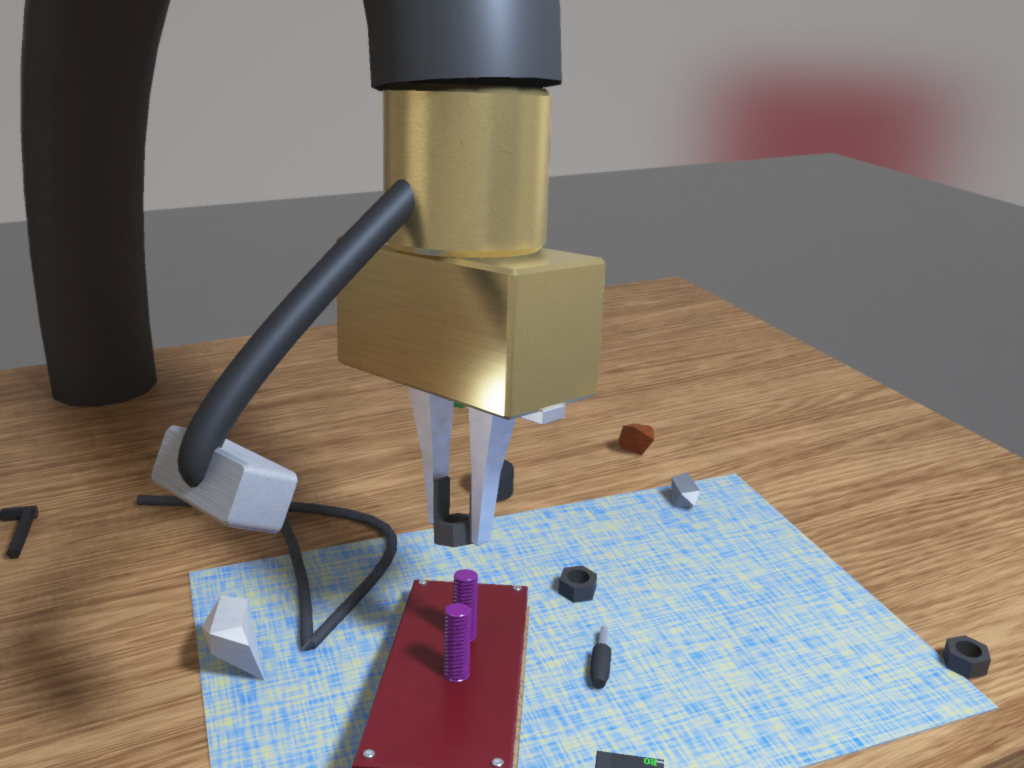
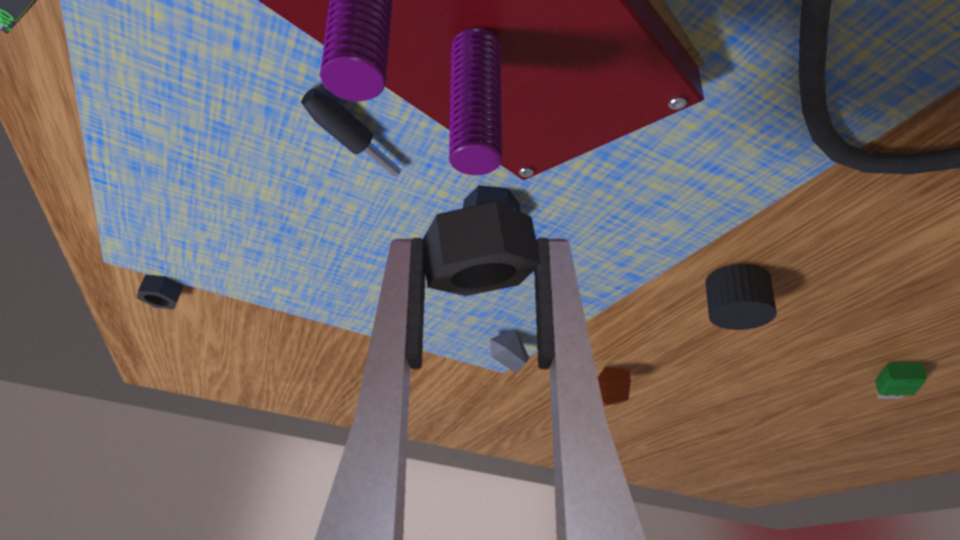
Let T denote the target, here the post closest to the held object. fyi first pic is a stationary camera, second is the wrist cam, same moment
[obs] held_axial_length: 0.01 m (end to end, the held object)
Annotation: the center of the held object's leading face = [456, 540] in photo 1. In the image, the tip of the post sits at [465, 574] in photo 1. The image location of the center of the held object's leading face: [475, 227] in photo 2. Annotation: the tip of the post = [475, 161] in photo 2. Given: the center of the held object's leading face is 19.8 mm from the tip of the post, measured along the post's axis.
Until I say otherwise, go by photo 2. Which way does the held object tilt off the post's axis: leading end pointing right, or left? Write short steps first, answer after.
Leading end at [475, 227]
10 mm back along its center line: [483, 275]
If it were straight, that would be at [475, 274]
The difference has a component of 7.9 px right
At about 5.3 px/mm, that's 7.9 / 5.3 = 1.5 mm
Its back end leans asin(1.5 / 10) = 9° that way, so its leading end points left
Answer: left
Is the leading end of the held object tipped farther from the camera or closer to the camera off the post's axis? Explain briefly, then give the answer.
If it were straight, the held object would be seen about 62° from end-on
It's seen about 65° from end-on
Its back end leans 65 - 62 = 3° farther from the camera, so its leading end points closer to the camera
Answer: closer
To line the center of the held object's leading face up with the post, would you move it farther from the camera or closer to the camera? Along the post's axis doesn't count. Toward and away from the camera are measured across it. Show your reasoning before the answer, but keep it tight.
Photo 2: leading end at [475, 227], post at [475, 161]
Photo 1: leading end at [456, 540], post at [465, 574]
Let g be the gap along the axis, d the offset away from photo 2's camera, and s the offset to the right in photo 2
s ≈ 0.1 mm
In photo 2 it looks 12.6 mm out along the axis: 0.83 g + 0.56 d = 12.6
In photo 1 it looks -4.8 mm across the axis (right is positive): 0.73 d - 0.68 s = -4.8
Solving: g = 19.6 mm, d = -6.5 mm
Answer: farther
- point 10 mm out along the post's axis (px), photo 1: [466, 555]
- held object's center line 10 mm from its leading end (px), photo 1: [455, 519]
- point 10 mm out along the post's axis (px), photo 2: [475, 201]
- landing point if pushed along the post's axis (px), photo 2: [476, 143]
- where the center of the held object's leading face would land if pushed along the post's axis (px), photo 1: [455, 578]
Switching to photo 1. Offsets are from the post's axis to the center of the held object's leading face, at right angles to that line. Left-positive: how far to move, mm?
-4.8 mm
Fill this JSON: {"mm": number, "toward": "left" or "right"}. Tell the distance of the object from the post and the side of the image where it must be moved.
{"mm": 4.8, "toward": "right"}
